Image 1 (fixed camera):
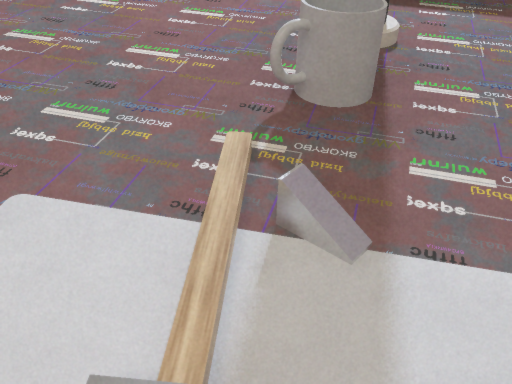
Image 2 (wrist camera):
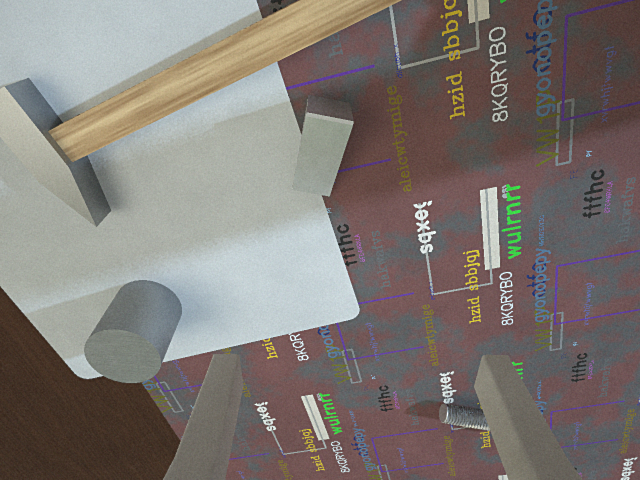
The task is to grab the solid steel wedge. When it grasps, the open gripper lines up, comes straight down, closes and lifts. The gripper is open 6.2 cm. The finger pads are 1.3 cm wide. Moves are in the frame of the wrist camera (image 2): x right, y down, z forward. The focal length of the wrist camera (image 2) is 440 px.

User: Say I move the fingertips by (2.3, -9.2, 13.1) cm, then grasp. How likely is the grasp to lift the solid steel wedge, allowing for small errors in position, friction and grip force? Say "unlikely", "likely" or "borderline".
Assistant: unlikely

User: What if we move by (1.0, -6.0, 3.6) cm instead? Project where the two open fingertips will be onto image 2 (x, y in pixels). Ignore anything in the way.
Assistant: (288, 167) and (467, 167)

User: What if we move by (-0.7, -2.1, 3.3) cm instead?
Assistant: (237, 279) and (420, 279)

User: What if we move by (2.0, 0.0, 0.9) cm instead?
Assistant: (317, 361) and (536, 362)

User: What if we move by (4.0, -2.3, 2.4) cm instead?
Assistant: (382, 275) and (578, 275)

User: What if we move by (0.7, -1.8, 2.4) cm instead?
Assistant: (278, 290) and (474, 291)

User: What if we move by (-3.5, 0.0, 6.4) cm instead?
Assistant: (184, 324) and (335, 324)
